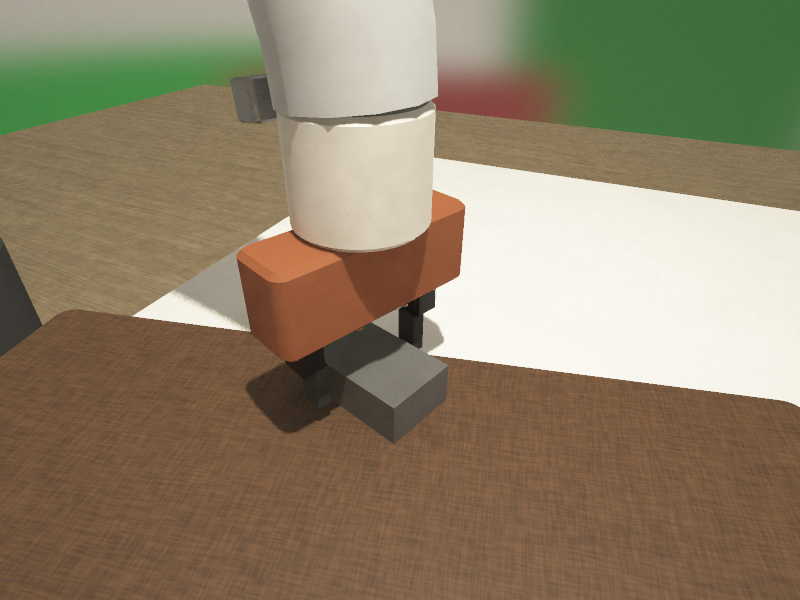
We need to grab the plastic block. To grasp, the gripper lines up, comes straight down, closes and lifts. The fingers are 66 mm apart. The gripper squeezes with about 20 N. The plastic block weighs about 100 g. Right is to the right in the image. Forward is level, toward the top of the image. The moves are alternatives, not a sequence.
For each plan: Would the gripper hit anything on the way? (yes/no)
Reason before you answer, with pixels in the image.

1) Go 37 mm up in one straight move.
Path of the gripper's tip: (367, 370) to (365, 323)
Height above the table: 14 mm to 50 mm
Nothing is in the way.
Answer: no

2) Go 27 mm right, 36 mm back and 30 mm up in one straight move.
Path of the gripper's tip: (367, 370) to (411, 372)
Height above the table: 14 mm to 43 mm
Nothing is in the way.
Answer: no

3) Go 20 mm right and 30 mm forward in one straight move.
Path of the gripper's tip: (367, 370) to (399, 341)
Height above the table: 14 mm to 14 mm
After 9 mm, a finger hits the plastic block at (326, 363).
Answer: yes
